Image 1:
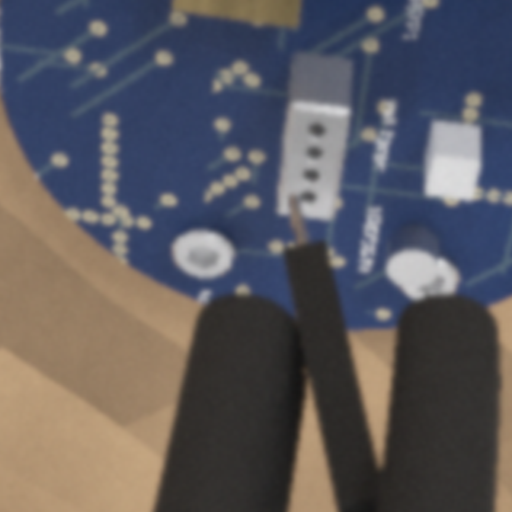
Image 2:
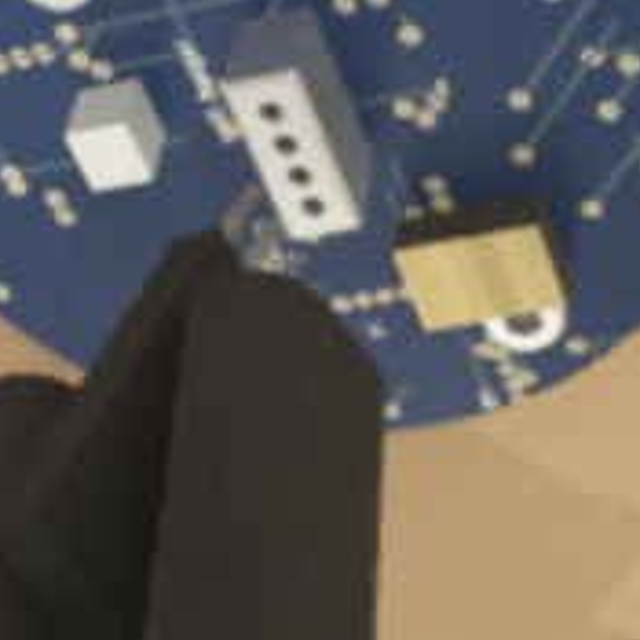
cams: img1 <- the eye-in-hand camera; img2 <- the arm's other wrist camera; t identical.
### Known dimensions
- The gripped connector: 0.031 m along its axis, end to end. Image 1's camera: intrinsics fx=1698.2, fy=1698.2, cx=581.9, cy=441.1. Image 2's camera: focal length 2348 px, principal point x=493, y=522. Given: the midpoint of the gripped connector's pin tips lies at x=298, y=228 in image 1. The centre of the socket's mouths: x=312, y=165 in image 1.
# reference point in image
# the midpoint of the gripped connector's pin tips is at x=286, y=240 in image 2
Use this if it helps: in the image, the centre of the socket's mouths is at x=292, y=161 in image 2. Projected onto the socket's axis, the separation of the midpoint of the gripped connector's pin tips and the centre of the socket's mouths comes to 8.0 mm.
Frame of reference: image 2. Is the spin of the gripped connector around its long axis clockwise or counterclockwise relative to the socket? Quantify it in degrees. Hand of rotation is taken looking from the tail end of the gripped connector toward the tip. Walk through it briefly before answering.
Across its tip, its midline runs from x=249, y=184 to x=321, y=293
Matched to the socket, that would run from x=262, y=182 to x=308, y=295
So it's rolled about 13° counterclockwise
=> Counterclockwise, 13 degrees
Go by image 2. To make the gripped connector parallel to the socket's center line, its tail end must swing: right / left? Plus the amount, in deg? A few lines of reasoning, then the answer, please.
Tip at x=286, y=240
30 mm back along its center line: x=77, y=588
If it were straight, that would be at x=205, y=613
The difference has a component of 131.2 px left
At about 19.39 px/mm, that's 131.2 / 19.39 = 6.8 mm
Its tail end leans asin(6.8 / 30) = 13° that way, so its tip points right
=> Right, 13 degrees
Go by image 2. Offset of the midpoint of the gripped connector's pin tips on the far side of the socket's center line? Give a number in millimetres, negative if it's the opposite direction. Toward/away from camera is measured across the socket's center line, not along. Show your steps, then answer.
Image 2: tip at x=286, y=240, socket at x=292, y=161
Image 1: tip at x=298, y=228, socket at x=312, y=165
Let g be the gap along the axis, d the offset away from image 2's camera, and s the offset to the right in image 2
s ≈ 0.7 mm
In image 2 it looks 4.7 mm out along the axis: 0.63 g + 0.77 d = 4.7
In image 1 it looks 5.3 mm out along the axis: 0.65 g - 0.63 d - 0.42 s = 5.3
Solving: g = 8.1 mm, d = -0.5 mm
=> -0.5
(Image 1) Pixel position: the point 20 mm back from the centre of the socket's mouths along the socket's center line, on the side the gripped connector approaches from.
x=303, y=332
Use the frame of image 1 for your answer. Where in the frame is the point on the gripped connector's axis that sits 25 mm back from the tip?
x=353, y=475
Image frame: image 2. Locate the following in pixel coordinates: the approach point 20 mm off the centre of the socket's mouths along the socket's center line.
x=244, y=379
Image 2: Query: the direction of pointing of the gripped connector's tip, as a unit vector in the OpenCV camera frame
[0.30, -0.69, 0.66]
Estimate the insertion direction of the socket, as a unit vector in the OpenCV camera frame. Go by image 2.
[0.08, -0.73, 0.68]
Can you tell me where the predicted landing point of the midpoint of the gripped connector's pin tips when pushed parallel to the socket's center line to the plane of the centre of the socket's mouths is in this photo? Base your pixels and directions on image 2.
x=303, y=157
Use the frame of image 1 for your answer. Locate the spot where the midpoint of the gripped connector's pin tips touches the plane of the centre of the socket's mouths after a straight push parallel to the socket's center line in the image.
x=302, y=165
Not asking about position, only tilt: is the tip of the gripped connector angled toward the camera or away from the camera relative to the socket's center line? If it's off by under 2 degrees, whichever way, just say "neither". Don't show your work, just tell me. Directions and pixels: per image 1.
Toward
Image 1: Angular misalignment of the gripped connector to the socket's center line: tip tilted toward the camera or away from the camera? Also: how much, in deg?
Toward, 5 degrees
